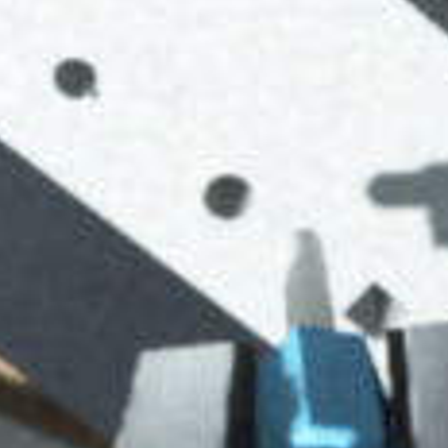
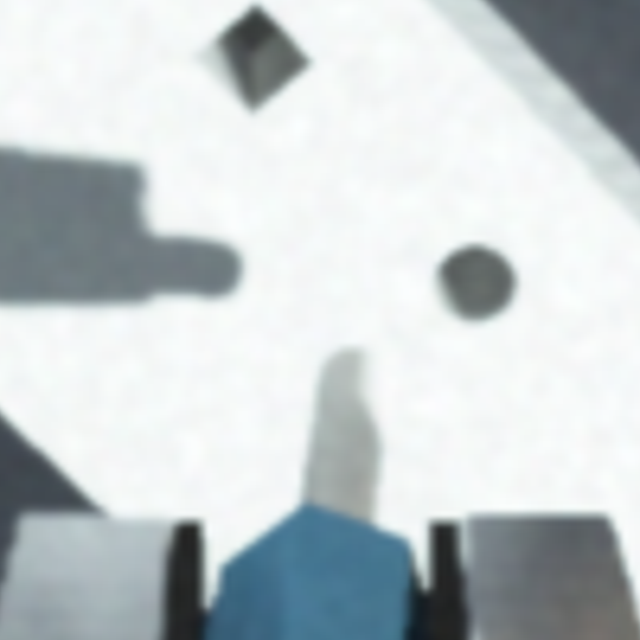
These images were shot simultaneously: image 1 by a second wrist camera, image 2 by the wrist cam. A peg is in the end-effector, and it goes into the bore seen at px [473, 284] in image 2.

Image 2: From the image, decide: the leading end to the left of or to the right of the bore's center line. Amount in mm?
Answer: left, 7.9 mm

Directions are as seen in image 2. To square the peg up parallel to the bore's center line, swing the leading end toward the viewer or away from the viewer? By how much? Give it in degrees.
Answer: toward, 1°

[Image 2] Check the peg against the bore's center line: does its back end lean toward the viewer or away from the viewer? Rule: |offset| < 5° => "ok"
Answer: ok

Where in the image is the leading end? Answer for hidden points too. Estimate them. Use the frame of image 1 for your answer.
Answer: [300, 245]

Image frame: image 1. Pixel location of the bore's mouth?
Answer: [229, 198]

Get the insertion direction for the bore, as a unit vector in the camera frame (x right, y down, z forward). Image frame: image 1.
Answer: [0.01, -0.37, 0.93]

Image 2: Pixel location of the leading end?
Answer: [354, 375]

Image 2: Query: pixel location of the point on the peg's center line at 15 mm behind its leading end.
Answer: [339, 498]

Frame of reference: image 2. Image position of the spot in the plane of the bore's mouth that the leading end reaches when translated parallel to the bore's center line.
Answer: [352, 284]

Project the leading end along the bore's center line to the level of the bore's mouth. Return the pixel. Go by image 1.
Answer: [301, 190]

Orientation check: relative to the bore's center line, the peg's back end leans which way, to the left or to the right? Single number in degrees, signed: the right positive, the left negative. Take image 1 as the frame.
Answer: +4

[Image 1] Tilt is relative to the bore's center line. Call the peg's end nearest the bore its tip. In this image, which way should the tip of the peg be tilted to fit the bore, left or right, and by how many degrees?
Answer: Right, 4 degrees
